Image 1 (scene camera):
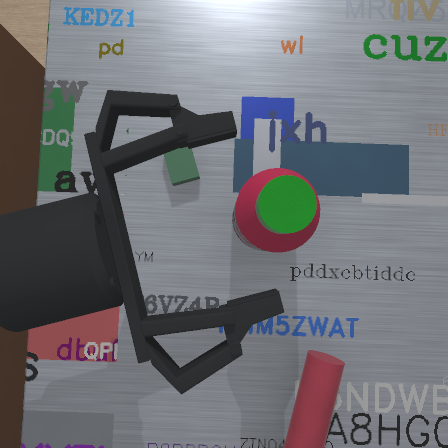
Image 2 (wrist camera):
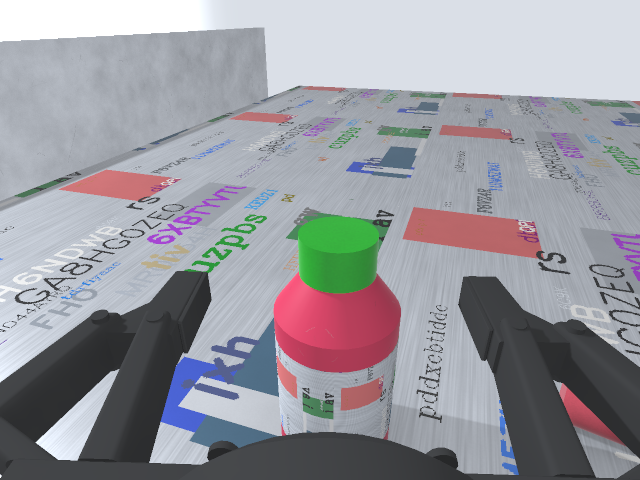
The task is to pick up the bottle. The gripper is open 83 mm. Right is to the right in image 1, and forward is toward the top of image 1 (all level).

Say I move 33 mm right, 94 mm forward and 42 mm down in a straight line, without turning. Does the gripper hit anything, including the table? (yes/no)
yes
